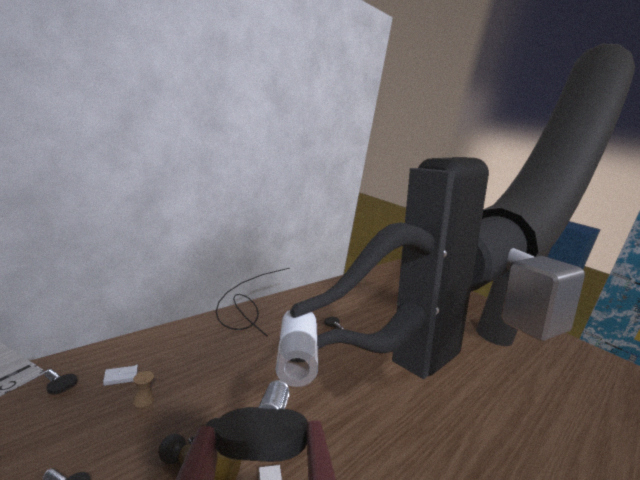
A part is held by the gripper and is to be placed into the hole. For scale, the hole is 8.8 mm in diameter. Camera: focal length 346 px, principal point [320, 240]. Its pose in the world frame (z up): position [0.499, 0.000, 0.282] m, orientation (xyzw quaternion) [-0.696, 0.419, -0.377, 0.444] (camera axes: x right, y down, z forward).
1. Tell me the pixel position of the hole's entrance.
[297, 369]

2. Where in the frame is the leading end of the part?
[278, 391]

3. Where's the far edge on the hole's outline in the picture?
[296, 379]

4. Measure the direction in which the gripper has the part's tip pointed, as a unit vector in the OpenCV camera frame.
[0.05, 0.00, 1.00]

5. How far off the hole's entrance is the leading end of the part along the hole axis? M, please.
0.0019 m

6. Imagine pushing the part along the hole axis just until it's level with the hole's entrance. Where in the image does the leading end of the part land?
[278, 387]

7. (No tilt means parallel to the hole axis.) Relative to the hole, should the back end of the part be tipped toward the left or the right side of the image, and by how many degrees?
Toward the right side, 7 degrees

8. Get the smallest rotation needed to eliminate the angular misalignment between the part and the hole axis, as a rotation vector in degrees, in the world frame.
[6, -14, 7]

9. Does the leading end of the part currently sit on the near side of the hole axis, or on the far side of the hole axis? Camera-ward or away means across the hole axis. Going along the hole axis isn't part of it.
Far side

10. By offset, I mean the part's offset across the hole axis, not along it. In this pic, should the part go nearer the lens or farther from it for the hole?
Nearer

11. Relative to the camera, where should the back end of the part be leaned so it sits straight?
Away from the camera

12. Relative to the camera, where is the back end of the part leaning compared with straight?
Toward the camera

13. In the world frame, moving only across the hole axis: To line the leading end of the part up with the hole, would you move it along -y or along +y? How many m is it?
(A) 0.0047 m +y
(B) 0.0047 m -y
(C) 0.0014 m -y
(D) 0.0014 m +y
B

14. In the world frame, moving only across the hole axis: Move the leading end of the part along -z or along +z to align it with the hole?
+z

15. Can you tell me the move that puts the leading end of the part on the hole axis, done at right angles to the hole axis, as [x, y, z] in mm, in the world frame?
[2.4, -4.7, 8.3]
